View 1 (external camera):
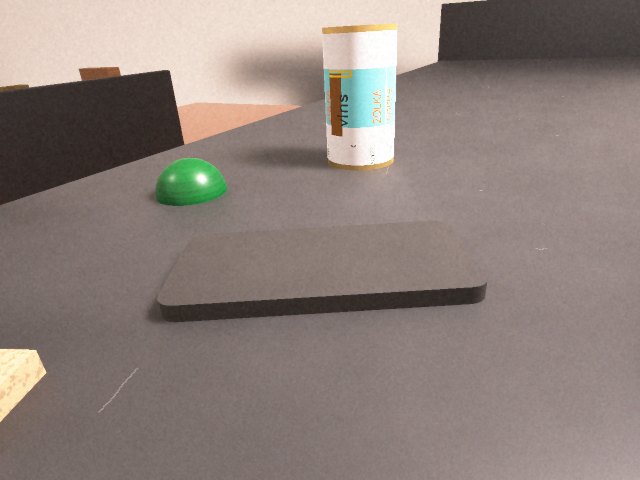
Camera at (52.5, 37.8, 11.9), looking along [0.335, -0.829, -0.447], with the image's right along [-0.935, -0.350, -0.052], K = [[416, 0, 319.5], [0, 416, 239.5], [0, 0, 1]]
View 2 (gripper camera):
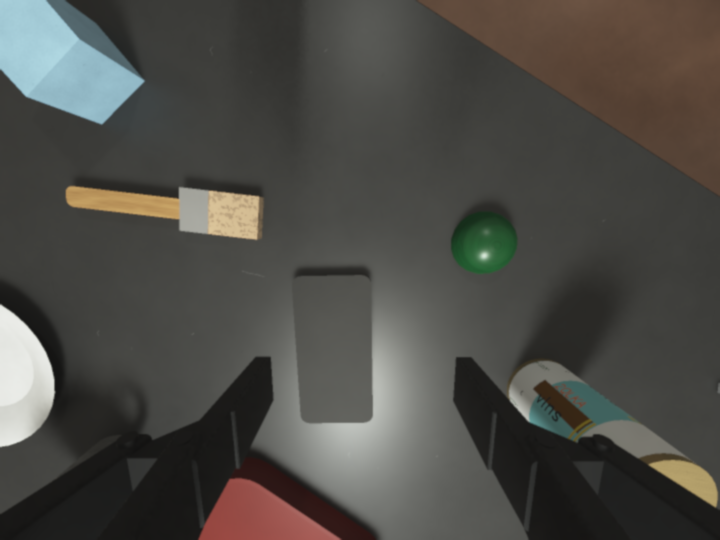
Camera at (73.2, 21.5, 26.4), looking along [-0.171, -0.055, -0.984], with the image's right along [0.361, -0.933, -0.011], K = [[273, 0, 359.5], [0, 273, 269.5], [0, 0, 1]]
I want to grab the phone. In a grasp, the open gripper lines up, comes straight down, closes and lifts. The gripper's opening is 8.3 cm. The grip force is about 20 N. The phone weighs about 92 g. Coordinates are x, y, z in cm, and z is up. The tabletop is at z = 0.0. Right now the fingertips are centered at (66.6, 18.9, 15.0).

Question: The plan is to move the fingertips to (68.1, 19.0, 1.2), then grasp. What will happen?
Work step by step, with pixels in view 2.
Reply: Open fingertips: (323, 281) and (411, 281)
Their height above the table: 1.2 cm
Way in: clear.
Between the pads: nothing. They close 0.3 cm short of it.
Answer: The fingers miss it, and close on air.

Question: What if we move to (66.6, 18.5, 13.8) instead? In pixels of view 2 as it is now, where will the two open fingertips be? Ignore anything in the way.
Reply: (287, 366) and (452, 367)

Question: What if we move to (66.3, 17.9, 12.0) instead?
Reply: (305, 358) and (450, 358)

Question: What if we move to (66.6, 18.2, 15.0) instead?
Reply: (286, 383) and (467, 384)

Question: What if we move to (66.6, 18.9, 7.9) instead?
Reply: (305, 321) and (421, 321)
